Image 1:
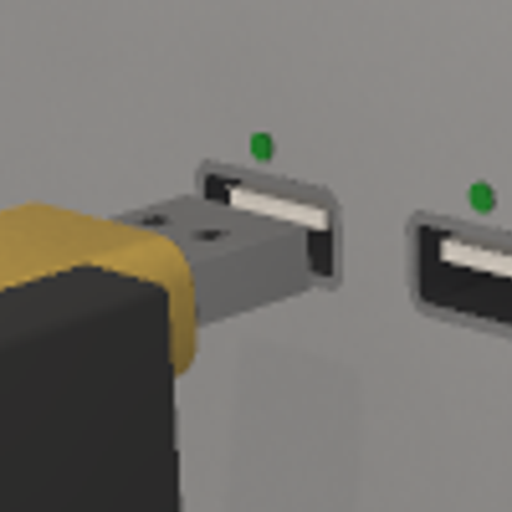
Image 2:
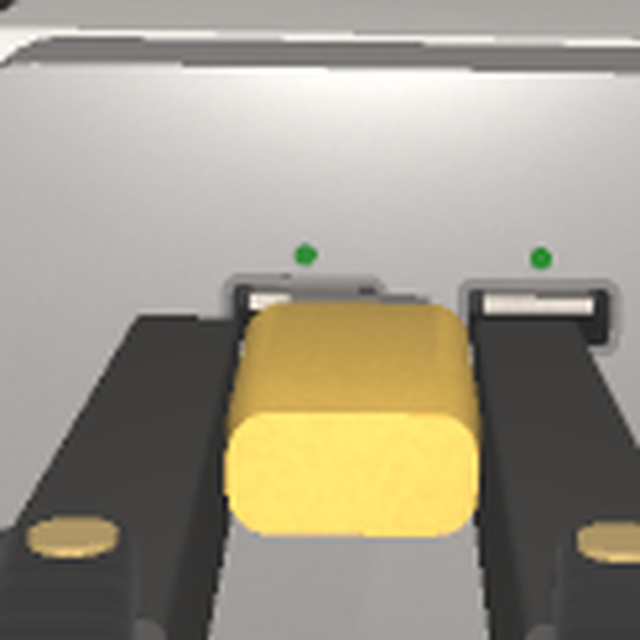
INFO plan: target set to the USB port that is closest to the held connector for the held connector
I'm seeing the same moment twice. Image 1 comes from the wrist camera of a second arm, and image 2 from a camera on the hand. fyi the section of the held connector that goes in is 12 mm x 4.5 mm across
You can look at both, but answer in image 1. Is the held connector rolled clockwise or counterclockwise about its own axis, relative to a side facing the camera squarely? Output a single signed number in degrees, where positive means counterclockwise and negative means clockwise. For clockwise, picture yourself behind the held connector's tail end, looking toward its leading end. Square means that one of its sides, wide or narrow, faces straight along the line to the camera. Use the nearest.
-21
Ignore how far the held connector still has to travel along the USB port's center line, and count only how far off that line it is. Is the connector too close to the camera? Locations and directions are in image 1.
Yes.
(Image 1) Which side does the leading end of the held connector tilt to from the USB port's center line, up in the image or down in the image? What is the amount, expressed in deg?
0°
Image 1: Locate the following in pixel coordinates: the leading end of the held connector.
[249, 241]
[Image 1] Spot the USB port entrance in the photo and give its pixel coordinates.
[268, 224]
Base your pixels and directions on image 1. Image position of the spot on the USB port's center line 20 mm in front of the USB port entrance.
[39, 296]
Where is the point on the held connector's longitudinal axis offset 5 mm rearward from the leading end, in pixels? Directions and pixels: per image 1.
[192, 259]
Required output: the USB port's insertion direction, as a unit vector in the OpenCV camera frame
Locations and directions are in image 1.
[0.72, -0.11, 0.69]
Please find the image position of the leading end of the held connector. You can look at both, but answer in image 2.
[358, 319]
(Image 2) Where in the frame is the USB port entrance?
[304, 314]
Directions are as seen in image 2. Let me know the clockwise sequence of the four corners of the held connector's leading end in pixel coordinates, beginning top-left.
[288, 292], [428, 294], [427, 345], [287, 343]
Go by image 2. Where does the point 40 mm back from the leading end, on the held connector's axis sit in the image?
[353, 463]
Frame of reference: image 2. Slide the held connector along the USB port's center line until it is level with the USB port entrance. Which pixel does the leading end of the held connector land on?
[358, 302]
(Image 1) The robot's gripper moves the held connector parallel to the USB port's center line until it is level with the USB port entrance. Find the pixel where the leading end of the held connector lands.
[315, 220]
